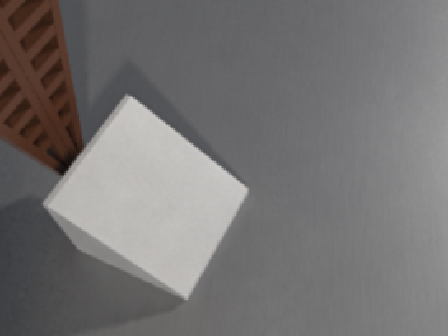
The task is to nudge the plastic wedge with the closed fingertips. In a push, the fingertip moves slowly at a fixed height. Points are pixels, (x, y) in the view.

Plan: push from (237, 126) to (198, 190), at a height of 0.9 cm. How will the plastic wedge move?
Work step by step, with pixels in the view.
In the view, it goes mostly down.
The center of mass is at (144, 198). Projected to the push's height, it's at (146, 202).
The push's line passes right of the center of mass.
Pushing down, right of the center of mass, turns it clockwise.
Answer: It slides, and turns clockwise by about 20° (seen from above).
